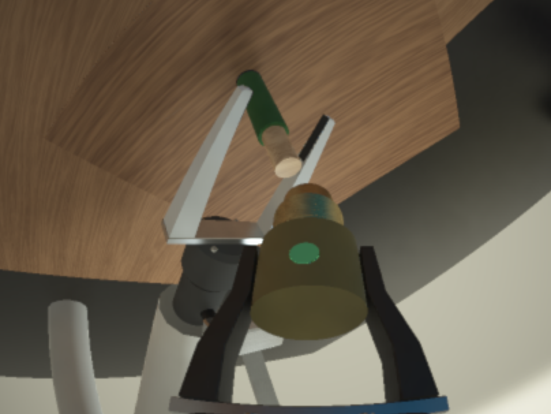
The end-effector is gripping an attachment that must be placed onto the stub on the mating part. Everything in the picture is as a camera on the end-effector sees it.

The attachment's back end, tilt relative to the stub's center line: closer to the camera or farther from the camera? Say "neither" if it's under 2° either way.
Closer
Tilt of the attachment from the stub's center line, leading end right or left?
Right
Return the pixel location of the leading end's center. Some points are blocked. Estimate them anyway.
(308, 203)
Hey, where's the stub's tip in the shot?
(288, 168)
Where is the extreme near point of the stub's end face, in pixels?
(284, 159)
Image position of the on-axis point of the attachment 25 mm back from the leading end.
(308, 232)
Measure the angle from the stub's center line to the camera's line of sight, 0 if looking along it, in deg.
48
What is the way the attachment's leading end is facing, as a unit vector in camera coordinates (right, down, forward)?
[0.00, -0.65, 0.76]
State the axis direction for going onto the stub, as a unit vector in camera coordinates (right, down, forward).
[-0.34, -0.81, 0.48]
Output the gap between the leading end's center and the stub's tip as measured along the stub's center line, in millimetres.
30.3
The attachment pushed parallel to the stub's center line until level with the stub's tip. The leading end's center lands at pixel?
(291, 166)
